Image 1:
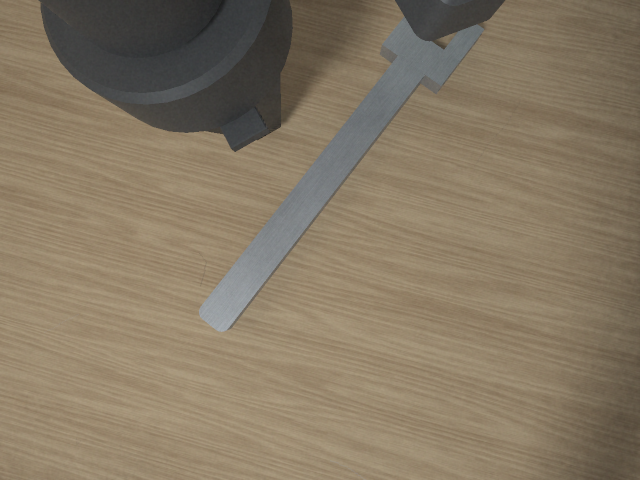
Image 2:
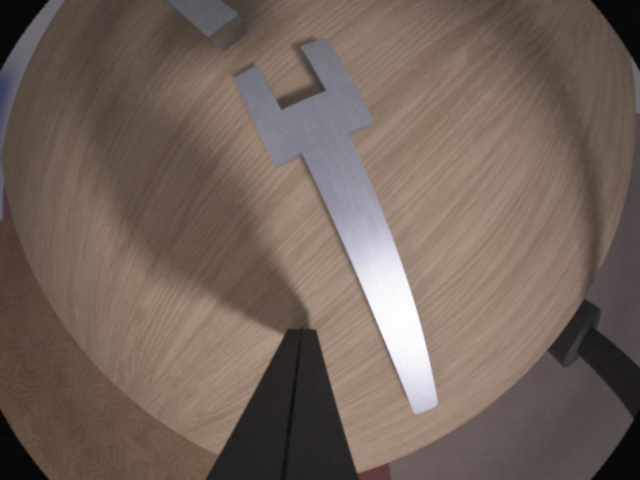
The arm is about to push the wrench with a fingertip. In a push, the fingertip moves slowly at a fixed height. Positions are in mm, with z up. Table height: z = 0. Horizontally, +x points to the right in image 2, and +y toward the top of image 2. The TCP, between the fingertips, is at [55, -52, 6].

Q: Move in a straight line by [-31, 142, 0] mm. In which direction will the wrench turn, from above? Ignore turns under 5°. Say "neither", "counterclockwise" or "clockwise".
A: neither
